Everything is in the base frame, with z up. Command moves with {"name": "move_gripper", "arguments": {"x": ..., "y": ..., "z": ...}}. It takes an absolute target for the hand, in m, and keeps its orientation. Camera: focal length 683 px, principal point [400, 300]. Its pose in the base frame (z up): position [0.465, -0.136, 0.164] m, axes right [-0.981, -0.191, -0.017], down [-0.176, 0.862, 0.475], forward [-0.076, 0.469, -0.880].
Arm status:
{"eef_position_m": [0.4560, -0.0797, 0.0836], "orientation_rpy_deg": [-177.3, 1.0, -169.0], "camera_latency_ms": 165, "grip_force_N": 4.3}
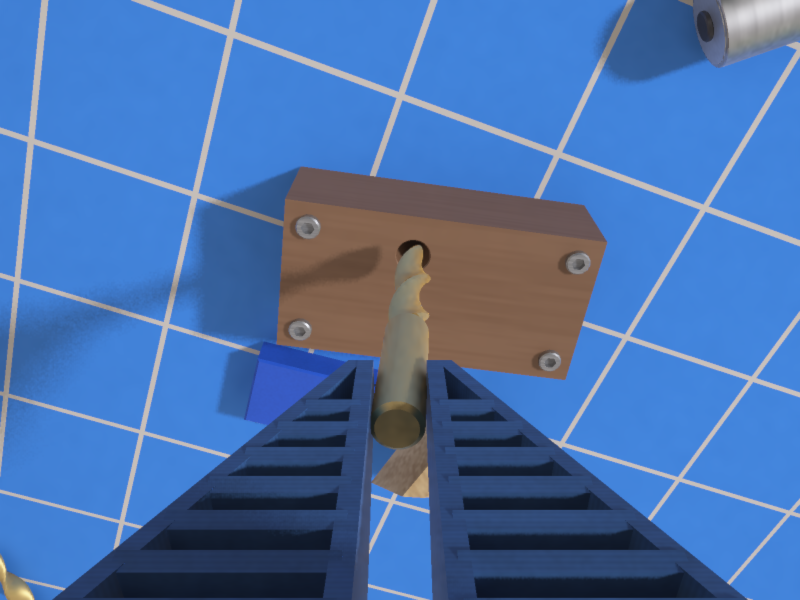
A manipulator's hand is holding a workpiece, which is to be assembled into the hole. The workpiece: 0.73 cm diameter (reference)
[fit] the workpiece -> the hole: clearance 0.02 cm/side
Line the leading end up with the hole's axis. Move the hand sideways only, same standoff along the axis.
{"name": "move_gripper", "arguments": {"x": 0.4557, "y": -0.0769, "z": 0.0836}}

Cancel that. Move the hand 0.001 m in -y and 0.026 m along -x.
{"name": "move_gripper", "arguments": {"x": 0.4300, "y": -0.0807, "z": 0.0836}}

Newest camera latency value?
165 ms
